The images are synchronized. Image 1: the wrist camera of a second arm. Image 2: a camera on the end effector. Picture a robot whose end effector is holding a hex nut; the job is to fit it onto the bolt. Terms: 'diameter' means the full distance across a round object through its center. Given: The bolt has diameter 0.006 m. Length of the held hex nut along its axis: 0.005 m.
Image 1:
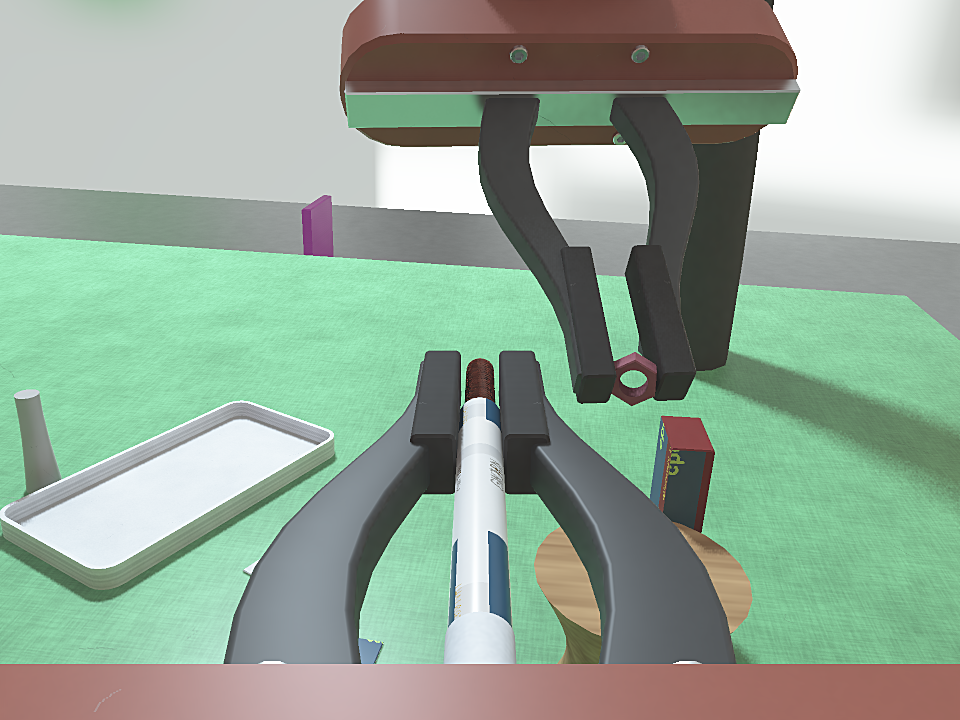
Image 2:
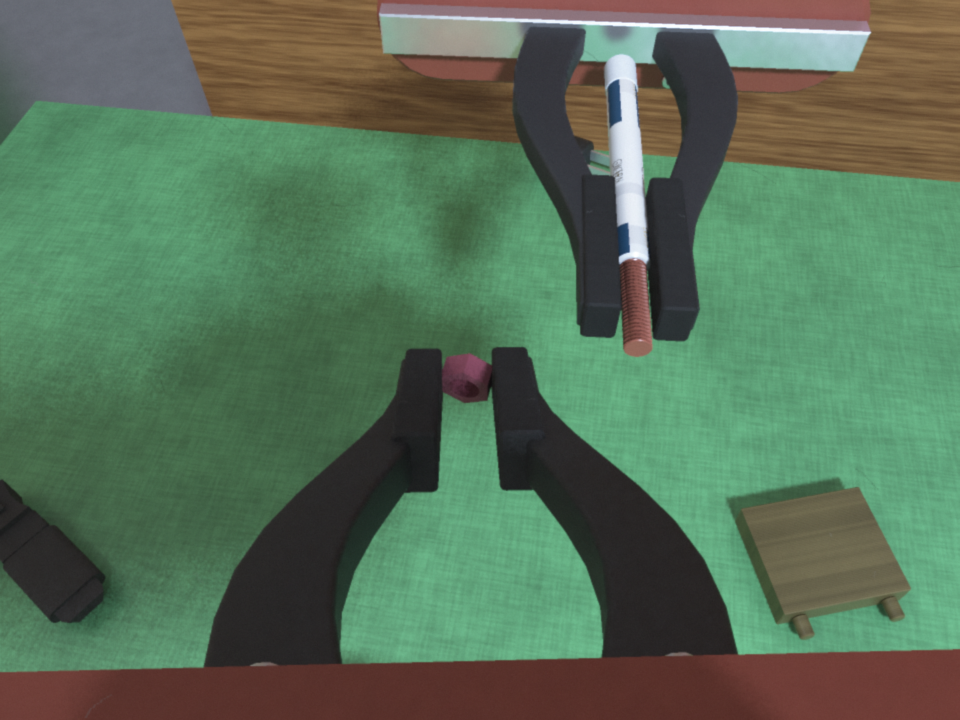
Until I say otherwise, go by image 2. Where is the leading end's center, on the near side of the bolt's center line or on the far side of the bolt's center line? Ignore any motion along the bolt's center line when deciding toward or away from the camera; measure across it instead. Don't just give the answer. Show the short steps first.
Image 2: leading end at [470, 368], bolt at [637, 348]
Image 1: leading end at [633, 383], bolt at [479, 370]
Let g be the gap along the axis, d the offset away from image 2's camera, and s the offset to the right in image 2
s ≈ -33.7 mm
In image 2 it looks 1.7 mm out along the axis: 0.81 g + 0.58 d + 0.07 s = 1.7
In image 1 it looks -2.9 mm out along the axis: 0.38 g - 0.92 d + 0.07 s = -2.9
Solving: g = 3.5 mm, d = 2.1 mm
Answer: Far side

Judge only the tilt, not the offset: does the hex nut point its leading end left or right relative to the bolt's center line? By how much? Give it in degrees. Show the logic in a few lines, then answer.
Leading end at [470, 368]
10 mm back along its center line: [457, 408]
If it were straight, that would be at [466, 409]
The difference has a component of 8.9 px left
At about 5.05 px/mm, that's 8.9 / 5.05 = 1.8 mm
Its tail end leans asin(1.8 / 10) = 10° that way, so its leading end points right
Answer: 10° right

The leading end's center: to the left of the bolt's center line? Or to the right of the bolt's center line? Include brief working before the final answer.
Leading end at [470, 368], bolt at [637, 348]
Gap along the axis ≈ 3.6 mm
Pushed straight on, it lands at [471, 353]
Its miss has a component of 166.5 px left
Scale that way ≈ 4.94 px/mm
Offset = 166.5 / 4.94 = 33.7 mm
Answer: Left
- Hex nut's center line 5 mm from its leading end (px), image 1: [633, 375]
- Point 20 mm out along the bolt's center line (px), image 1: [479, 338]
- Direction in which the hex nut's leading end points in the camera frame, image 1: [-0.18, 0.36, -0.91]
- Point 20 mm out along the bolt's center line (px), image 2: [643, 435]
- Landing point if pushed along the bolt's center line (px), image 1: [636, 390]

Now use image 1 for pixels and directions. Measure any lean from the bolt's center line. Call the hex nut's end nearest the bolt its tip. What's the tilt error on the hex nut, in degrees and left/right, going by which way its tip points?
10° left
